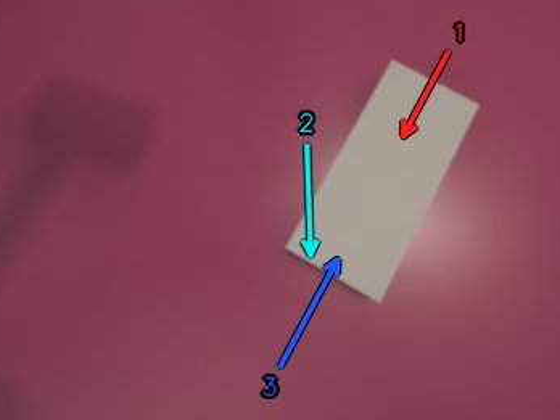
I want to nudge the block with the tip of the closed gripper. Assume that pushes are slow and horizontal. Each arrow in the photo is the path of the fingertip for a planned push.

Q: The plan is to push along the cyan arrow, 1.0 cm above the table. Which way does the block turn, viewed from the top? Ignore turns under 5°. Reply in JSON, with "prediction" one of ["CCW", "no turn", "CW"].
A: {"prediction": "CCW"}
